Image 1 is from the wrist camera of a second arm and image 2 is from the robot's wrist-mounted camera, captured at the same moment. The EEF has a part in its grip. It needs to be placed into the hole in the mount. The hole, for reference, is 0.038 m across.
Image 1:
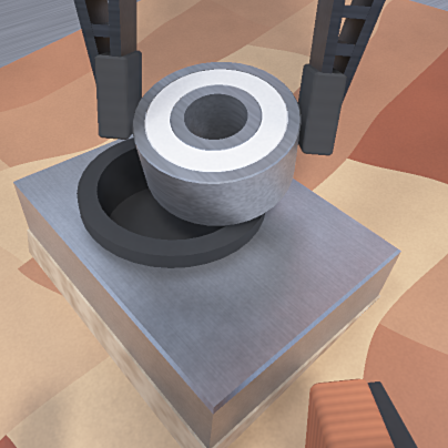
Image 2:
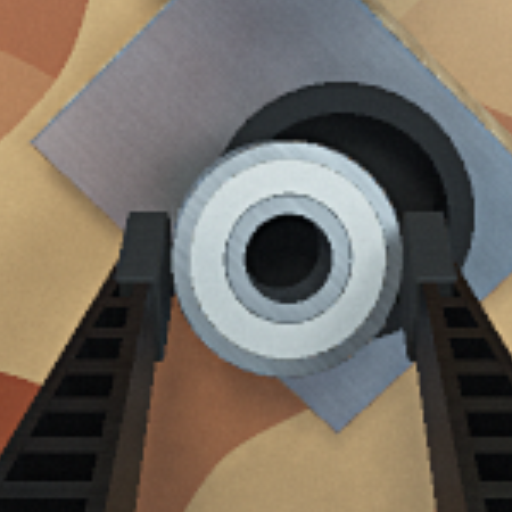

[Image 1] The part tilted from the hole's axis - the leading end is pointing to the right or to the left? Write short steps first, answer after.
Leading end at (219, 163)
10 mm back along its center line: (217, 134)
If it were straight, that would be at (222, 128)
The difference has a component of 4.9 px to the left
At about 4.31 px/mm, that's 4.9 / 4.31 = 1.1 mm
Its back end leans asin(1.1 / 10) = 6° that way, so its leading end points to the right
Answer: Right
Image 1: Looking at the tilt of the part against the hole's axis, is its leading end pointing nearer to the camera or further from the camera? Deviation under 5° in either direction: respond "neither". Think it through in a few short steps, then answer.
Leading end at (219, 163)
10 mm back along its center line: (217, 134)
If it were straight, that would be at (222, 128)
The difference has a component of 5.2 px nearer to the camera
At about 2.42 px/mm, that's 5.2 / 2.42 = 2.1 mm
Its back end leans asin(2.1 / 10) = 12° that way, so its leading end points further from the camera
Answer: Further
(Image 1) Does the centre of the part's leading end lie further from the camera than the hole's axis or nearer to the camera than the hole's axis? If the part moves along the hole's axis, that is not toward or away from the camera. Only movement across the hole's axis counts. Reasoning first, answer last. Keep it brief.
Image 1: leading end at (219, 163), hole at (174, 184)
Image 2: leading end at (279, 247), hole at (341, 217)
Let g be the gap along the axis, d the offset away from image 1's camera, and s the offset to the right in image 1
s ≈ 11.1 mm
In image 1 it looks 5.3 mm out along the axis: 0.77 g + 0.64 d - 0.04 s = 5.3
In image 2 it looks 3.3 mm out along the axis: 0.31 g + 0.95 d - 0.1 s = 3.3
Solving: g = 4.9 mm, d = 3.0 mm
Answer: Further
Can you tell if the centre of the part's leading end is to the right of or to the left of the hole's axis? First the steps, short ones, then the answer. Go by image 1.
Leading end at (219, 163), hole at (174, 184)
Gap along the axis ≈ 5.2 mm
Pushed straight in, it lands at (218, 179)
Its miss has a component of 43.9 px to the right
Scale that way ≈ 3.94 px/mm
Offset = 43.9 / 3.94 = 11.1 mm
Answer: Right
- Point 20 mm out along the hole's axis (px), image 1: (173, 114)
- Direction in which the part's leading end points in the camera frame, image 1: [0.06, 0.53, 0.84]
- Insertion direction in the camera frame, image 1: [-0.06, 0.70, 0.71]
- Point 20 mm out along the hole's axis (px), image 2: (348, 256)
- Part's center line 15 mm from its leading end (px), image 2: (288, 257)
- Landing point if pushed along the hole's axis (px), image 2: (279, 237)
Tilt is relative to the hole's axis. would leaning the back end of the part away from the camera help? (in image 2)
yes
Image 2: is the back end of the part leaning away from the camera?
no
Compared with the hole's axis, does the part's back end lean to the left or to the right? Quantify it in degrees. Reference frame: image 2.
Right, 7°
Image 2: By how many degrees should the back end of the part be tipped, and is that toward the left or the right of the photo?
7°, toward the left.
